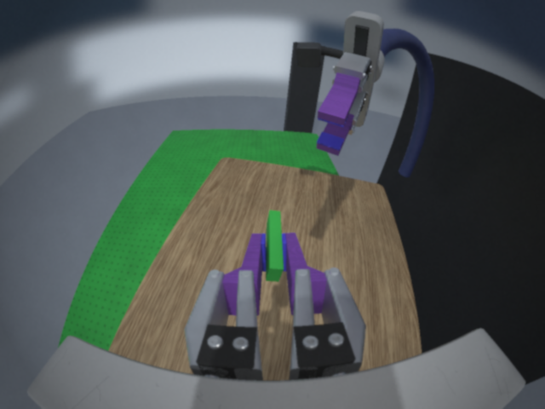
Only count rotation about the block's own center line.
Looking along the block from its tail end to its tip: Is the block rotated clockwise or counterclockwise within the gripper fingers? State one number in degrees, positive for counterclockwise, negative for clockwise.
-10
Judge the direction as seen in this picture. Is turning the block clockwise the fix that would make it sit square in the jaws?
No
